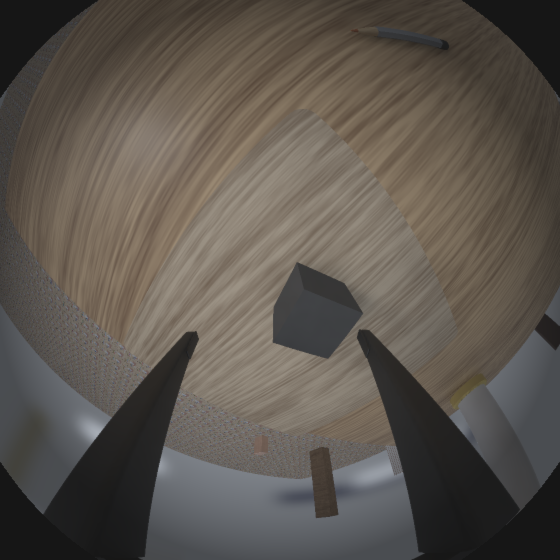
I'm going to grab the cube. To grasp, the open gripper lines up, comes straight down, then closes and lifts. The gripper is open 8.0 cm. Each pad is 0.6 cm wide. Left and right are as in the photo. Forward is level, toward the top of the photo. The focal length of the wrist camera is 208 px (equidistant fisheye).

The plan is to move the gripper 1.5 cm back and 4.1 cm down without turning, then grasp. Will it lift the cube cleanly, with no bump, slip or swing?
No.

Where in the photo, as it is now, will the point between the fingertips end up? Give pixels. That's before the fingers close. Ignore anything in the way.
(277, 314)

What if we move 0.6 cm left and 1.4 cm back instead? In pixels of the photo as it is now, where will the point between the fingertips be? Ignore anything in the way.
(266, 357)

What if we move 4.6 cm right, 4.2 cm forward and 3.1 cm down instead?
(360, 235)

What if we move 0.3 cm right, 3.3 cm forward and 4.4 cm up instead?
(294, 355)

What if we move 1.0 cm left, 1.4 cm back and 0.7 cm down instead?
(258, 348)

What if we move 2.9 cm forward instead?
(277, 283)

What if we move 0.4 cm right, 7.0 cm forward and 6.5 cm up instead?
(353, 122)

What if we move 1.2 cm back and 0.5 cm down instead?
(277, 347)

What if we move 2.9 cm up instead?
(278, 385)
